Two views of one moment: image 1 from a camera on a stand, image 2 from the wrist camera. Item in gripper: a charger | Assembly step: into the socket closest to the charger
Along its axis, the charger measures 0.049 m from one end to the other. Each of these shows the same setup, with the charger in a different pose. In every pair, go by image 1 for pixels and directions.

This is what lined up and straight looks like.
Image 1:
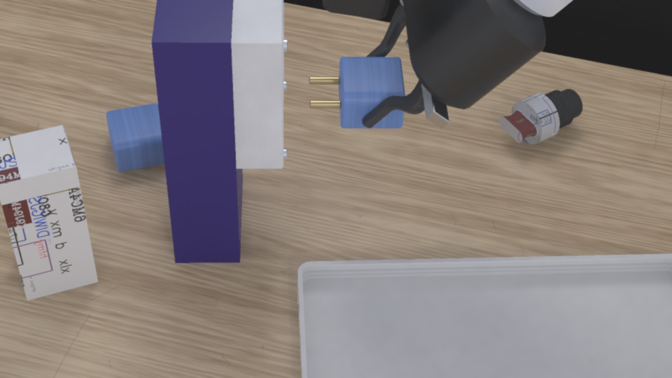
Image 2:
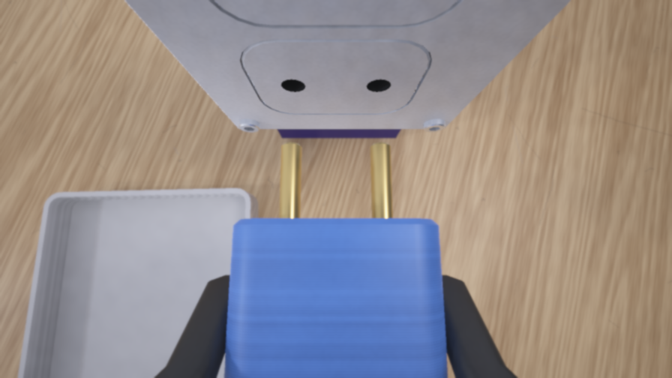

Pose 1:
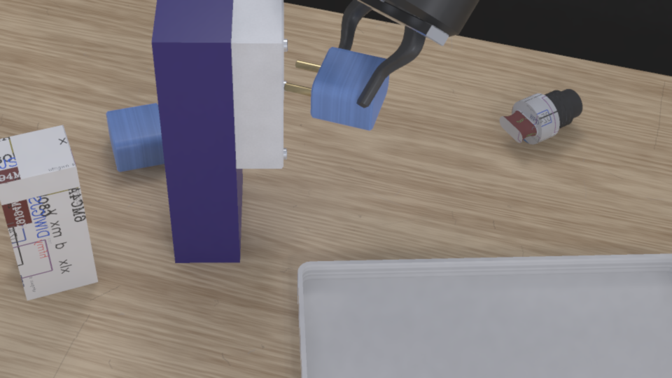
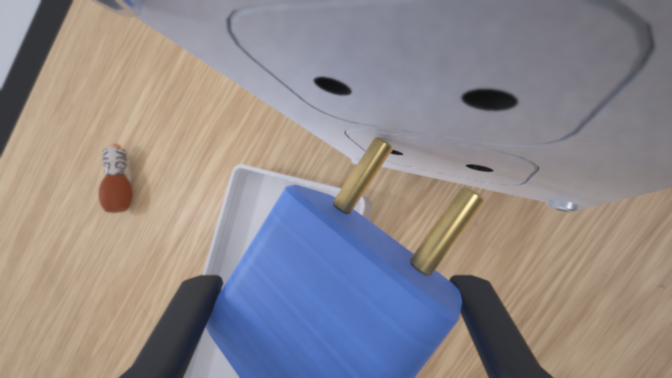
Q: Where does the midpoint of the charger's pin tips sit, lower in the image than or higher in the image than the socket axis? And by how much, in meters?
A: higher, 0.0090 m

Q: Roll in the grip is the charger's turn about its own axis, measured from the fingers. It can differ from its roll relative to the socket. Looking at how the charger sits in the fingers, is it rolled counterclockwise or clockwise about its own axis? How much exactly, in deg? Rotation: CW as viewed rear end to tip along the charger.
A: counterclockwise, 31°

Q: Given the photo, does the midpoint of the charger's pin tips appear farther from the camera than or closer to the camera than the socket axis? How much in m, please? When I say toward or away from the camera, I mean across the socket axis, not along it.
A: closer, 0.0065 m

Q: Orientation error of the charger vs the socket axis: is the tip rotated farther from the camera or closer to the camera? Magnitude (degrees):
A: farther, 14°

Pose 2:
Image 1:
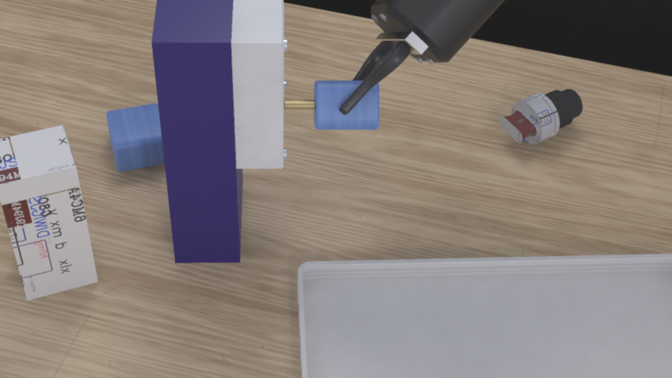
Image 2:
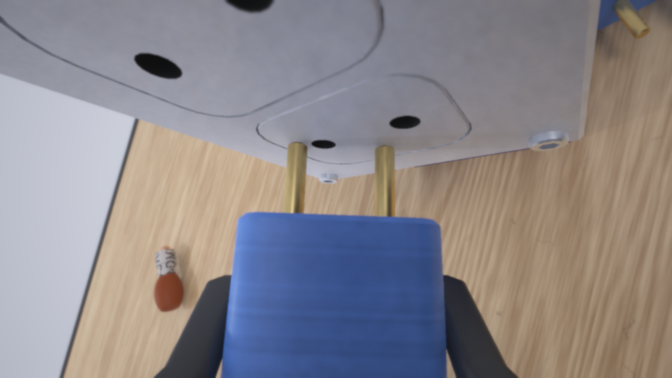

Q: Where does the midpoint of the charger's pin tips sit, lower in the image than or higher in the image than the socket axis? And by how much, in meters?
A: lower, 0.0065 m

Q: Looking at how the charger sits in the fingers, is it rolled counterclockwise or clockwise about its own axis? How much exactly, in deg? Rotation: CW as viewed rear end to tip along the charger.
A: clockwise, 1°

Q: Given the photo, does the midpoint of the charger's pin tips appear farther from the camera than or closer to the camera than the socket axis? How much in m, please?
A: closer, 0.0032 m

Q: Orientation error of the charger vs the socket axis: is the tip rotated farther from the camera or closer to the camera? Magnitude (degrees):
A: 0°

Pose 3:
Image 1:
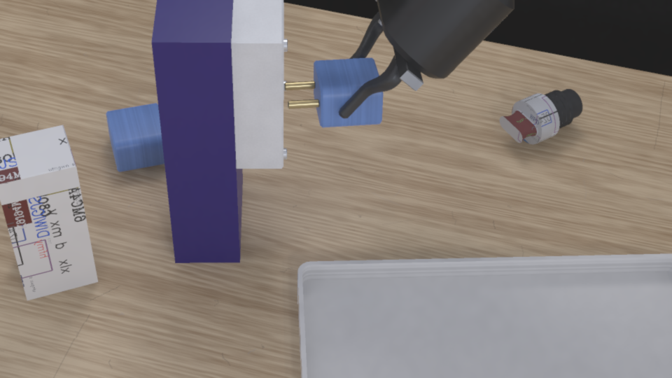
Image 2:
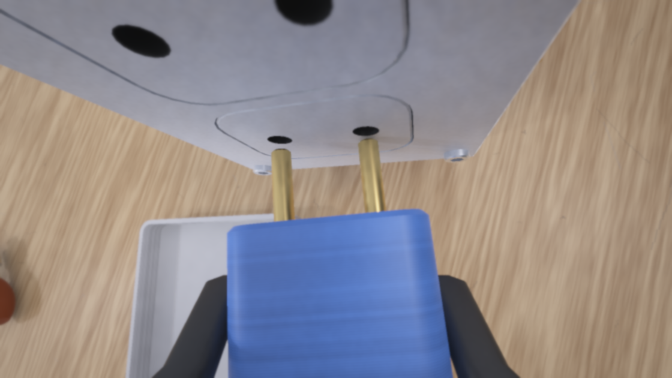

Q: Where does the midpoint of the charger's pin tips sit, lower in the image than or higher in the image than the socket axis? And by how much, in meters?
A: lower, 0.0018 m

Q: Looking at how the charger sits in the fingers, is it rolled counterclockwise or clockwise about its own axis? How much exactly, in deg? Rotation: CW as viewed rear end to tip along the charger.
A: counterclockwise, 5°

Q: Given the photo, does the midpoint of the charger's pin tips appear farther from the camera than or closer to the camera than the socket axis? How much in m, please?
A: farther, 0.0015 m

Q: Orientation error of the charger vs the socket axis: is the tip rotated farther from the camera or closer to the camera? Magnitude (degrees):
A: closer, 4°
